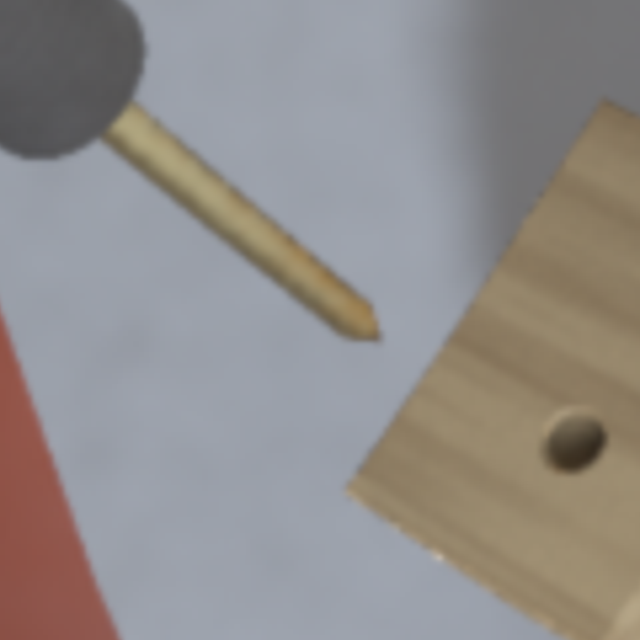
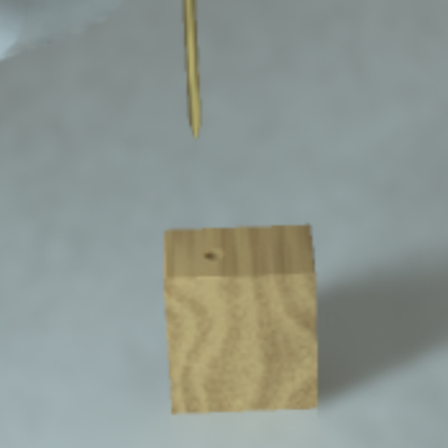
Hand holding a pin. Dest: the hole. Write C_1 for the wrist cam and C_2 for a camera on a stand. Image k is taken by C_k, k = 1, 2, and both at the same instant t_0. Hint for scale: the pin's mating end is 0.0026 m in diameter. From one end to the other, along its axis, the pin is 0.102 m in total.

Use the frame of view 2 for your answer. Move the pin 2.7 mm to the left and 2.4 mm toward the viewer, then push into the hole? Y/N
No. That move goes the wrong way. Move the pin 2.7 mm to the right and 2.4 mm toward the viewer. Then push it straight in.
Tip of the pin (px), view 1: (379, 339)
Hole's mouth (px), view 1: (573, 440)
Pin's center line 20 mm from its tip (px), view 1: (239, 223)
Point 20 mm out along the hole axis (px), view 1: (471, 350)
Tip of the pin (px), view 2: (196, 139)
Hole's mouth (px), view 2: (214, 254)
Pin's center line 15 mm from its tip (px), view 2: (192, 73)
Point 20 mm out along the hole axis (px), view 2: (210, 171)
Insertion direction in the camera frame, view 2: [0.02, 0.82, 0.57]
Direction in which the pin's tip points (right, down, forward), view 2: [0.02, 0.82, 0.57]
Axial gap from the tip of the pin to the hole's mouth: 26.3 mm
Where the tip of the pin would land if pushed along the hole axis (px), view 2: (201, 249)
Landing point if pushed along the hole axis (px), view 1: (523, 459)
